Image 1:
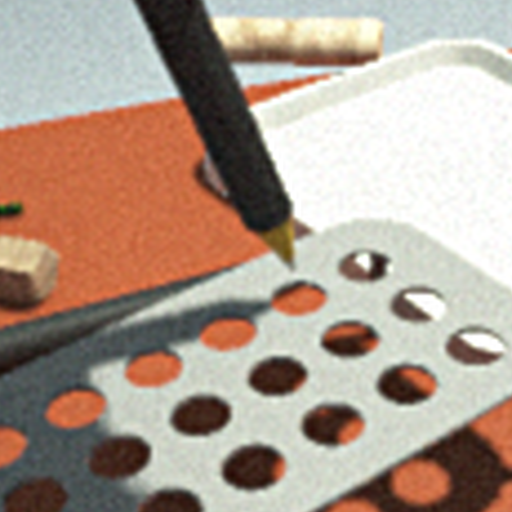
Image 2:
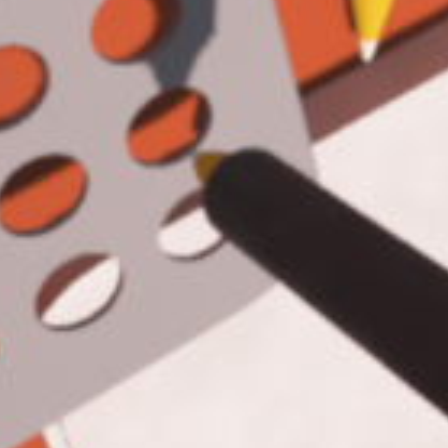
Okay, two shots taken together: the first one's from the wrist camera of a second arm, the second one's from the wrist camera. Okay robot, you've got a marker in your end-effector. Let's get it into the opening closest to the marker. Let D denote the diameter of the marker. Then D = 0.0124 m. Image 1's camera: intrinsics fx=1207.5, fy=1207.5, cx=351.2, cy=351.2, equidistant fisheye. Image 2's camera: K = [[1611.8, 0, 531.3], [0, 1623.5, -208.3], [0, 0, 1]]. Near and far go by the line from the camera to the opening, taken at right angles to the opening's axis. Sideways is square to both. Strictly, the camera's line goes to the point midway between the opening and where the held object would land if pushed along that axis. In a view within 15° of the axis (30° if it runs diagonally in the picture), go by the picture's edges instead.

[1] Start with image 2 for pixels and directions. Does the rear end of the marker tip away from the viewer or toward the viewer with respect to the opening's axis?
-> Toward
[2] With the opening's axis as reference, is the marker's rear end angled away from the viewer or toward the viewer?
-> Toward
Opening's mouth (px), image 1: (298, 298)
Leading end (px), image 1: (294, 270)
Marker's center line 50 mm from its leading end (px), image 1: (216, 103)
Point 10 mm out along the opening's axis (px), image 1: (295, 263)
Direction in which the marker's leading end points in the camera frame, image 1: [0.29, 0.64, 0.71]
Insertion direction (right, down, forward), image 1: [0.03, 0.77, 0.64]
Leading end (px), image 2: (193, 154)
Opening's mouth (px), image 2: (170, 127)
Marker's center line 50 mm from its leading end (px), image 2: (355, 273)
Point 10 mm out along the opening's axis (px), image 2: (199, 164)
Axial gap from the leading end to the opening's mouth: 8.3 mm
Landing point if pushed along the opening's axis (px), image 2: (169, 124)
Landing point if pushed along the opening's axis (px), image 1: (296, 298)
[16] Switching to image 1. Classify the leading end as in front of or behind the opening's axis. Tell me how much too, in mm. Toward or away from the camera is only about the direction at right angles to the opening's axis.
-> In front, 0.2 mm
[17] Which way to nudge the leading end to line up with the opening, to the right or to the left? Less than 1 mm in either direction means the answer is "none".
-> none
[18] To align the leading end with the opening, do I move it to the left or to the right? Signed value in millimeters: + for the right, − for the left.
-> 0.5
